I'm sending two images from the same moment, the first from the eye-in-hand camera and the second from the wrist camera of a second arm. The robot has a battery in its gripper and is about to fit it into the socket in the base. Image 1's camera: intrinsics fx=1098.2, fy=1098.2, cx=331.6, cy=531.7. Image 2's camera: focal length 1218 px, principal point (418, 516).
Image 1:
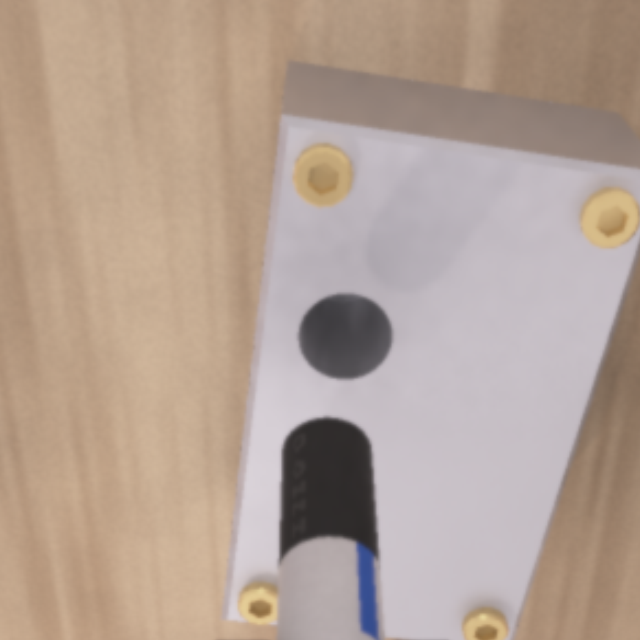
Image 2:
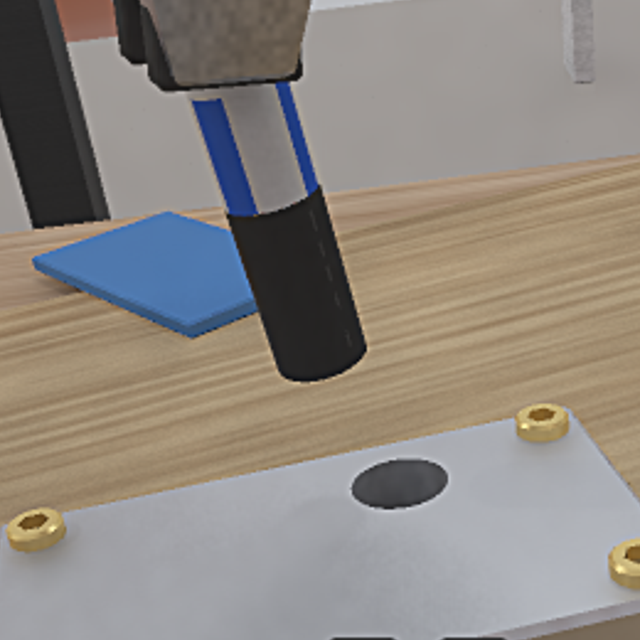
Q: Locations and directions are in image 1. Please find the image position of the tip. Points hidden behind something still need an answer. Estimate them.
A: (326, 451)
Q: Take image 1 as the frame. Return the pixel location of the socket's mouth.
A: (345, 337)
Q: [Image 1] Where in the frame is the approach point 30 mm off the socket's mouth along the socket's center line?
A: (350, 465)
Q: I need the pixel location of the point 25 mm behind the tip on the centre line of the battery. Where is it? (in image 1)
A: (330, 609)
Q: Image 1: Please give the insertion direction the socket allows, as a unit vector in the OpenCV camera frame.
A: [-0.01, -0.58, 0.81]
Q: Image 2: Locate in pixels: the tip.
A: (323, 360)
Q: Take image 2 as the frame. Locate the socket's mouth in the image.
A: (399, 483)
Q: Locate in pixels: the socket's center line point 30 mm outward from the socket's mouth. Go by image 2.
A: (365, 245)
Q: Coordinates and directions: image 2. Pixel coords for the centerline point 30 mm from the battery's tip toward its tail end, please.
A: (242, 100)
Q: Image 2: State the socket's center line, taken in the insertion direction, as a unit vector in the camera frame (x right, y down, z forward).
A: [0.12, 0.84, 0.53]
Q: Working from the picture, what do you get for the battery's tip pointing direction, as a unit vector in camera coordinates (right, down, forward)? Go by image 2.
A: [0.23, 0.80, 0.56]
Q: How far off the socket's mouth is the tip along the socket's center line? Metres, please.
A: 0.0171 m
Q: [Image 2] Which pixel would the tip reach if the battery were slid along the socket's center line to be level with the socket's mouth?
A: (345, 488)
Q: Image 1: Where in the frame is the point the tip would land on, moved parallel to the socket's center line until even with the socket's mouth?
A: (326, 381)
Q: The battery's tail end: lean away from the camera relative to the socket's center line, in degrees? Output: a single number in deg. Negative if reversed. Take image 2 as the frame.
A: -2
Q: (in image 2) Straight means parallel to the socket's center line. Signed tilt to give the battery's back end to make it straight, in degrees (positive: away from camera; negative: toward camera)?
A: +2°
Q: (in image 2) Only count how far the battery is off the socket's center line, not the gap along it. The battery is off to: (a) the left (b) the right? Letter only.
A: a
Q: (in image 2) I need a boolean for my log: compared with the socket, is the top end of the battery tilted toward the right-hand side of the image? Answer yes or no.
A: no
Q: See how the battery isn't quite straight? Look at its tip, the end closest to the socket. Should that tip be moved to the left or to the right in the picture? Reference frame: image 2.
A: Left
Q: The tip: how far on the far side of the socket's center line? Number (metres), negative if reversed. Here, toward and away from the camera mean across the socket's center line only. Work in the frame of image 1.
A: +0.0061
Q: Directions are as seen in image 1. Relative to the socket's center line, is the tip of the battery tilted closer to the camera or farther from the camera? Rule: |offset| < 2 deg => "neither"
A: Closer
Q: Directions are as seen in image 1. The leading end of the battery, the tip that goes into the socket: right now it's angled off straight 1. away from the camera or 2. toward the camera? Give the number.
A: 2
